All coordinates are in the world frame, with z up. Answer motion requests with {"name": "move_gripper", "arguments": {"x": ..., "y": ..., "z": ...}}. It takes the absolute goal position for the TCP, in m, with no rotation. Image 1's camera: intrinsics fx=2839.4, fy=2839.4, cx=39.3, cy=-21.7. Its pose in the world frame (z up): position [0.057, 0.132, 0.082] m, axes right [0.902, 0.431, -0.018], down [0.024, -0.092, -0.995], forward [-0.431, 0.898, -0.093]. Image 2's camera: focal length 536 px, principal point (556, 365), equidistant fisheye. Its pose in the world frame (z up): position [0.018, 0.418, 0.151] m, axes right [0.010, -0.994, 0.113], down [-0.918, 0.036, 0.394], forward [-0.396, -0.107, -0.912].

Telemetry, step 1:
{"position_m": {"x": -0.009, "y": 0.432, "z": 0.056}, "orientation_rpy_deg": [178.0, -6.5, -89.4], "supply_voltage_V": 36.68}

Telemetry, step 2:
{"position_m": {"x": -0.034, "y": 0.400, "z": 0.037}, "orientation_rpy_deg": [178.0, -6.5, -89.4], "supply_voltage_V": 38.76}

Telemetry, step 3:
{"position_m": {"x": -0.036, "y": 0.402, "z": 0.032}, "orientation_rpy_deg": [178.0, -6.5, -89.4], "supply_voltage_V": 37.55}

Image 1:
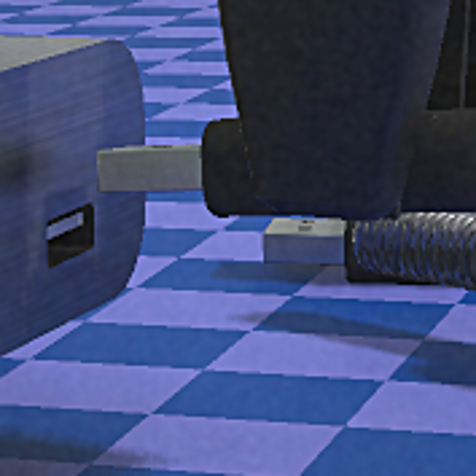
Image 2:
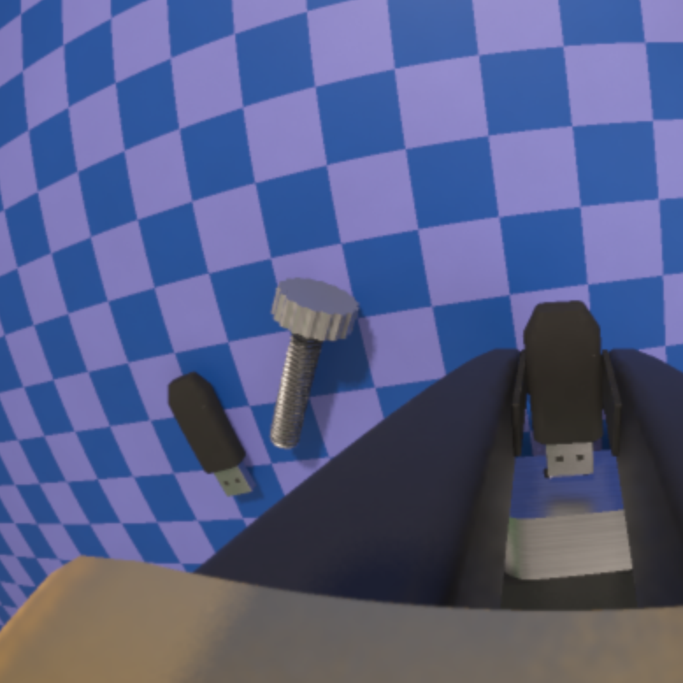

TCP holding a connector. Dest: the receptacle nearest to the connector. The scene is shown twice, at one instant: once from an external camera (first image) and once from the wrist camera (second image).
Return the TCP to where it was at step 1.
{"name": "move_gripper", "arguments": {"x": -0.009, "y": 0.432, "z": 0.056}}
